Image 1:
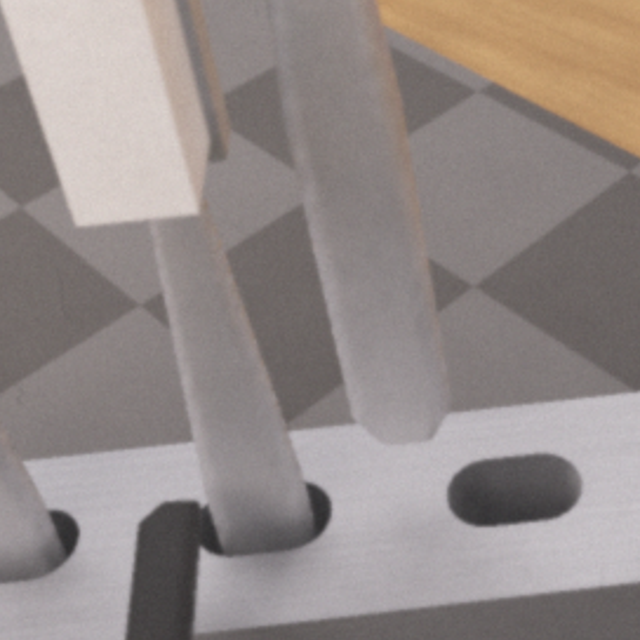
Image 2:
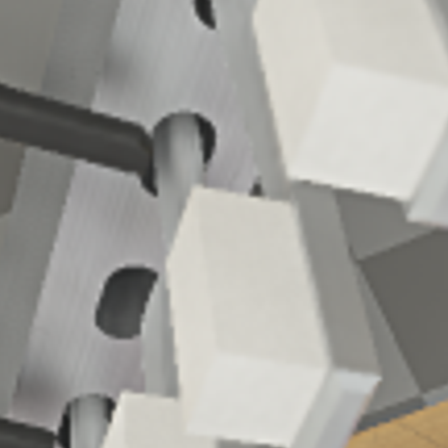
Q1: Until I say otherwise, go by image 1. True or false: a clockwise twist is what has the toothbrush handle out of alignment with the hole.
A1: True
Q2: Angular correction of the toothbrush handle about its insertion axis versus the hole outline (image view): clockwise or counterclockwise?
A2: counterclockwise
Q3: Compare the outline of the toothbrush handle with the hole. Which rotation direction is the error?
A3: Clockwise
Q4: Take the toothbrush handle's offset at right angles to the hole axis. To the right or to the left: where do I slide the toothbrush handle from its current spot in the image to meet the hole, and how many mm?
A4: To the right, 9.9 mm
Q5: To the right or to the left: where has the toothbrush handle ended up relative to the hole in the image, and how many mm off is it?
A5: To the left, 9.9 mm
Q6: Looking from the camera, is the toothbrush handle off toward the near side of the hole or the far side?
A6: Far side
